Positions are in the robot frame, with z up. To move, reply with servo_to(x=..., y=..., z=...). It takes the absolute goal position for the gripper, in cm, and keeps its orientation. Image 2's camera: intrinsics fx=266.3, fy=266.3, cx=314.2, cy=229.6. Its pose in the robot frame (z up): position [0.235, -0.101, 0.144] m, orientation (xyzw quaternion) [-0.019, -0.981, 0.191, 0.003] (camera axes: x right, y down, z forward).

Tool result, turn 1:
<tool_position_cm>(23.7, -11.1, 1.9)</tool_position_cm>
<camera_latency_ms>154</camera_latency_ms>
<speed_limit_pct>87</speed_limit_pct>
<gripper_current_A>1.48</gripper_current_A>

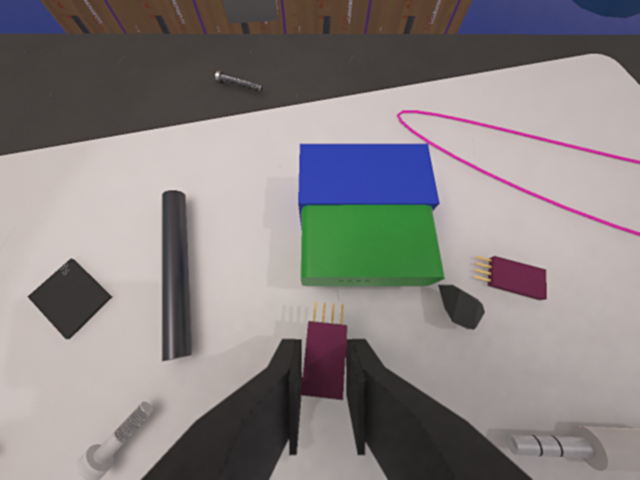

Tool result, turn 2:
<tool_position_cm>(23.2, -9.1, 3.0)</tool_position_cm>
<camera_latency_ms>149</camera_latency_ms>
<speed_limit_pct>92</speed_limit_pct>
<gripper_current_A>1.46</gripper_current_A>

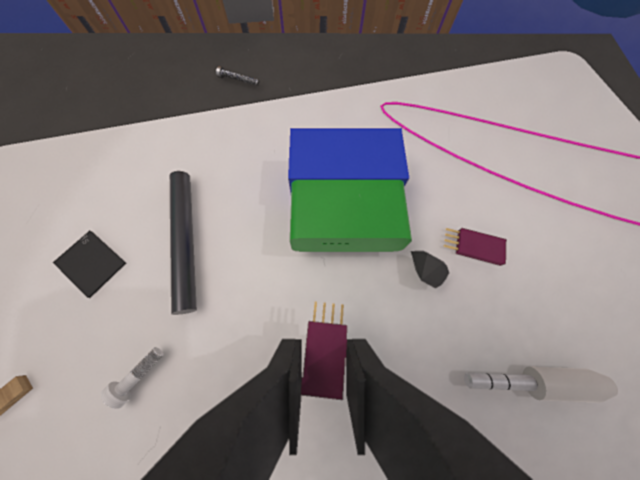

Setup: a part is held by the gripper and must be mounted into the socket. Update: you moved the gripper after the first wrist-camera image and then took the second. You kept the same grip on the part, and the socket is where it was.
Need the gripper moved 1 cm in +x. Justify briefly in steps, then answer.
Now at (23.2, -9.1, 3.0)
Move by (1.0, 0.0, 0.0)
x: 23.2 + 1.0 = 24.2
y: -9.1 + 0.0 = -9.1
z: 3.0 + 0.0 = 3.0
Answer: servo_to(x=24.2, y=-9.1, z=3.0)

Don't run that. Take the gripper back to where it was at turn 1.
servo_to(x=23.7, y=-11.1, z=1.9)
